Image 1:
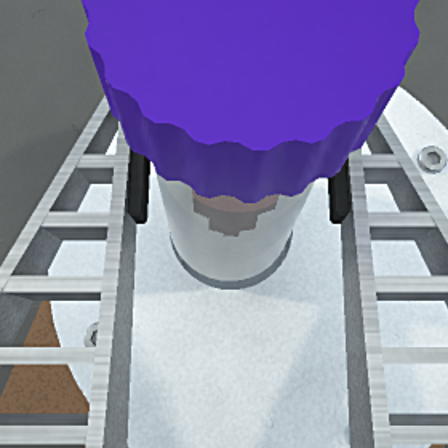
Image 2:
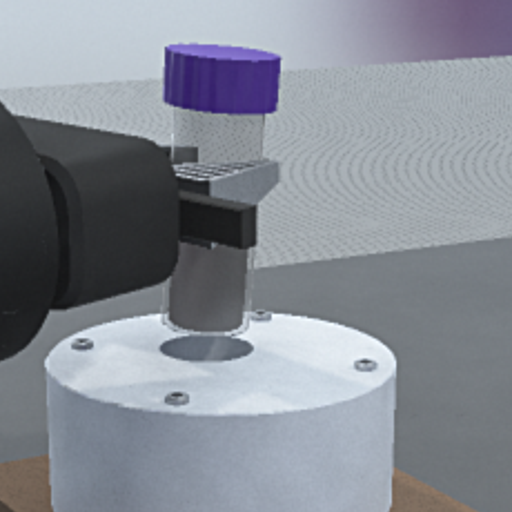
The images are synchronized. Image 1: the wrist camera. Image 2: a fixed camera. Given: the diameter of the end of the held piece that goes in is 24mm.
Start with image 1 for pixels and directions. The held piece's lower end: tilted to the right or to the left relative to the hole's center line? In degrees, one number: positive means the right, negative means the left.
-2

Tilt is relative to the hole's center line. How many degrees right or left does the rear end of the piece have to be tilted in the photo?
2° left.

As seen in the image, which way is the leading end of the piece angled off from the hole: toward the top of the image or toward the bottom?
bottom

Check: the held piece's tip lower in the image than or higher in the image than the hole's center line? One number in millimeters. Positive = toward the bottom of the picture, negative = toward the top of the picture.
0
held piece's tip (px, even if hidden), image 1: [229, 221]
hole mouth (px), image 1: [231, 226]
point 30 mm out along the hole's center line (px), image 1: [229, 188]
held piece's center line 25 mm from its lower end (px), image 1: [233, 179]
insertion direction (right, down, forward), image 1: [0.00, 0.35, 0.94]
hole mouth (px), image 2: [206, 348]
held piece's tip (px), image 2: [205, 326]
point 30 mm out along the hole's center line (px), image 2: [205, 240]
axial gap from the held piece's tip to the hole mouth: 6 mm
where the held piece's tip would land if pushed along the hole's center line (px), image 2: [205, 348]
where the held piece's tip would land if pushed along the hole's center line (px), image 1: [229, 227]
